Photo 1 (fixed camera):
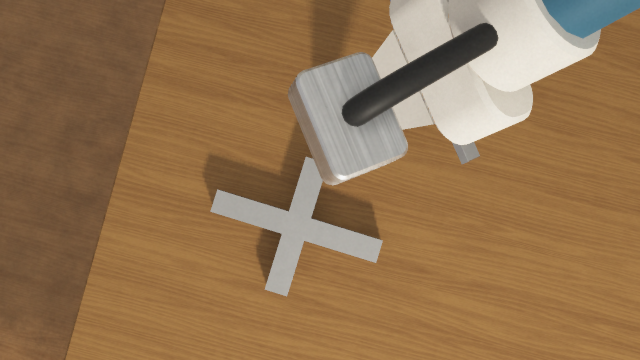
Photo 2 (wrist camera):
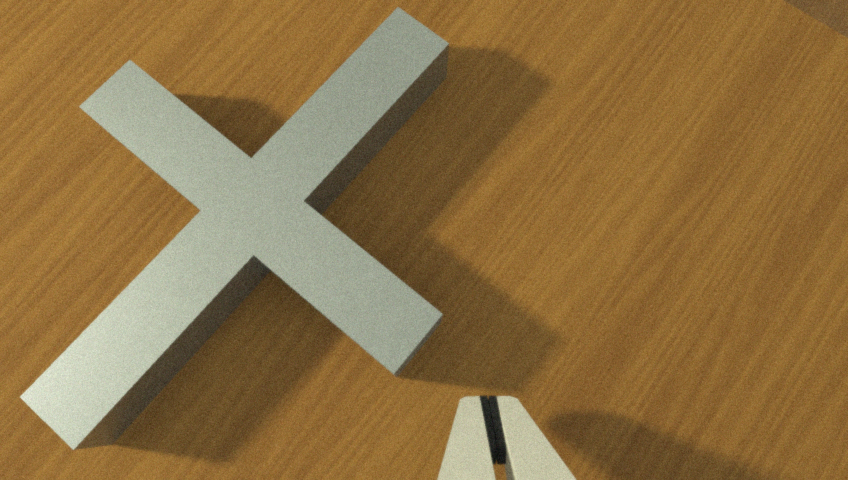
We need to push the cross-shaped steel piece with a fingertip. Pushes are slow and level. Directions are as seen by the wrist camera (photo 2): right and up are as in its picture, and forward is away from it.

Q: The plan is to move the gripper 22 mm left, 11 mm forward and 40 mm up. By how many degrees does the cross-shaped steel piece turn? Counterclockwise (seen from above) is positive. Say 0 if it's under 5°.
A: 15

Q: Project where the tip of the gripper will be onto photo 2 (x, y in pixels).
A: (397, 234)

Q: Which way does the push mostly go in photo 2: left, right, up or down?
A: up

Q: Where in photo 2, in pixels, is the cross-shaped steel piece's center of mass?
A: (261, 216)

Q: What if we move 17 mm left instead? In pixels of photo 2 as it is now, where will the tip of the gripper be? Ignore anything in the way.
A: (414, 402)

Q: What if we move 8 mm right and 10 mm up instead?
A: (520, 359)

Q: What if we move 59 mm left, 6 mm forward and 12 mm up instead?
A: (242, 348)
